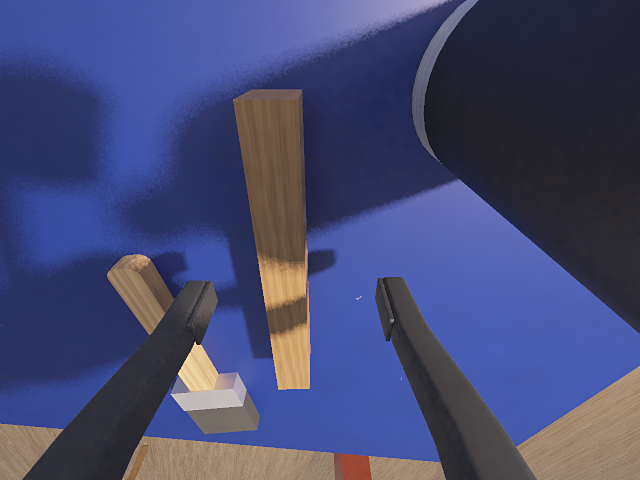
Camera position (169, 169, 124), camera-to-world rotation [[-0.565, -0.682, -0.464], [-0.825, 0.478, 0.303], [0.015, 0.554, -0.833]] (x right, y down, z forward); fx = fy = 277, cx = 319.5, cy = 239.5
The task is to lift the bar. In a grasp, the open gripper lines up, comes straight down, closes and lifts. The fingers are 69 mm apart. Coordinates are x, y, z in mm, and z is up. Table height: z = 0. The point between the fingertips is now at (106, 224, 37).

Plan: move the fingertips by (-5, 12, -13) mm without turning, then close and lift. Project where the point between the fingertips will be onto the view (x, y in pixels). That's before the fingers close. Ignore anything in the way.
(284, 286)

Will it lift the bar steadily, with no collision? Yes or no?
Yes
